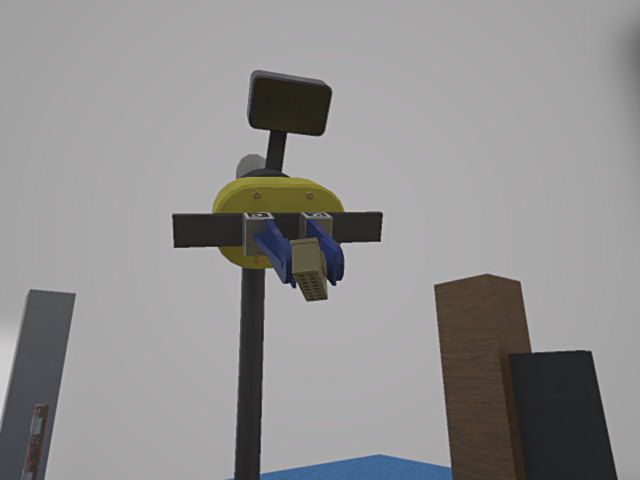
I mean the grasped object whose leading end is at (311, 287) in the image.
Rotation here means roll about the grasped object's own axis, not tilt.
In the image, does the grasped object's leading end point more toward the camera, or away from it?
Toward
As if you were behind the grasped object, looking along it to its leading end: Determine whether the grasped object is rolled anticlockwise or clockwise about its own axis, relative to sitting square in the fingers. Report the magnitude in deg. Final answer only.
21 deg clockwise
